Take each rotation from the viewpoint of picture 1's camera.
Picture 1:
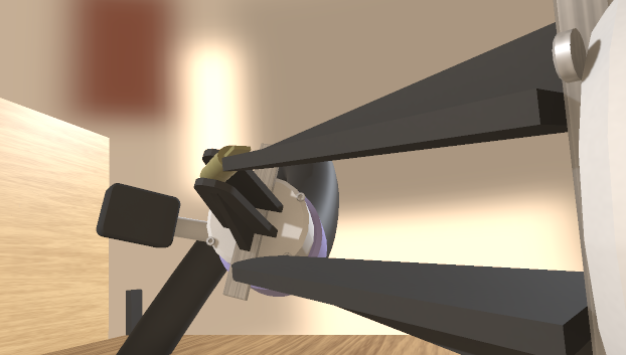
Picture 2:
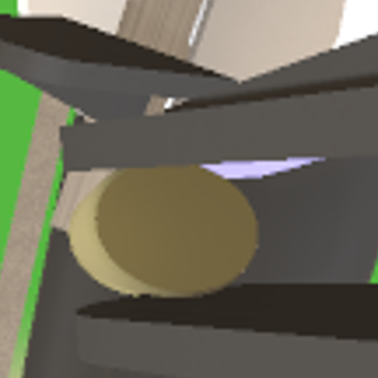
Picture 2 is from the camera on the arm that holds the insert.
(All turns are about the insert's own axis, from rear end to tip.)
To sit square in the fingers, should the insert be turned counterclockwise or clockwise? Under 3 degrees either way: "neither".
Clockwise
